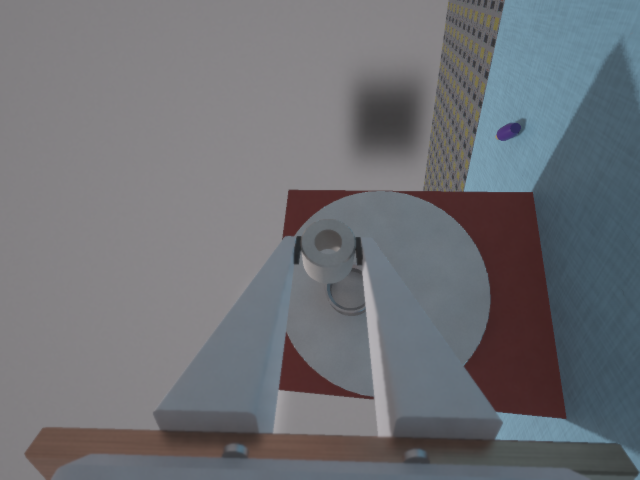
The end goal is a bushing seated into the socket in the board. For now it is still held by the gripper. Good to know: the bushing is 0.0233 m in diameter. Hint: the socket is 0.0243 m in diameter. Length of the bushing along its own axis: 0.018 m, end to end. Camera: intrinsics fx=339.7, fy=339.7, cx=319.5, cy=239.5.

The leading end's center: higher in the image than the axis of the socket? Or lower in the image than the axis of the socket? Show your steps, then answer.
Leading end at [328, 260], socket at [350, 286]
Gap along the axis ≈ 46.9 mm
Pushed straight in, it lands at [336, 283]
Its miss has a component of 3.8 px toward the top of the picture
Scale that way ≈ 1.67 px/mm
Offset = 3.8 / 1.67 = 2.3 mm
Final answer: higher

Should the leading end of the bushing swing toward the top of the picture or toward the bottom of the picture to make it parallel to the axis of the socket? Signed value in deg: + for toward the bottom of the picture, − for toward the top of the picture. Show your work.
Leading end at [328, 260]
10 mm back along its center line: [328, 250]
If it were straight, that would be at [325, 253]
The difference has a component of 2.9 px toward the top of the picture
At about 2.17 px/mm, that's 2.9 / 2.17 = 1.3 mm
Its tail end leans asin(1.3 / 10) = 7° that way, so its leading end points toward the bottom of the picture
Final answer: -7

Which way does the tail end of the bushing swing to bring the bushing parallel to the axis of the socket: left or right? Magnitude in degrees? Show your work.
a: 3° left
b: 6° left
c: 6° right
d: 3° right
Leading end at [328, 260]
10 mm back along its center line: [328, 250]
If it were straight, that would be at [325, 253]
The difference has a component of 2.5 px right
At about 2.27 px/mm, that's 2.5 / 2.27 = 1.1 mm
Its tail end leans asin(1.1 / 10) = 6° that way, so its leading end points left
Final answer: b

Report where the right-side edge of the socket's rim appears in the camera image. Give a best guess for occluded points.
[371, 286]

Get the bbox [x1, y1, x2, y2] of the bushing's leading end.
[303, 238, 353, 283]

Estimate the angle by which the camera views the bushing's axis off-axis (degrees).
25°

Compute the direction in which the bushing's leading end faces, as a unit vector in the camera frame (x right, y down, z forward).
[0.02, 0.48, 0.88]
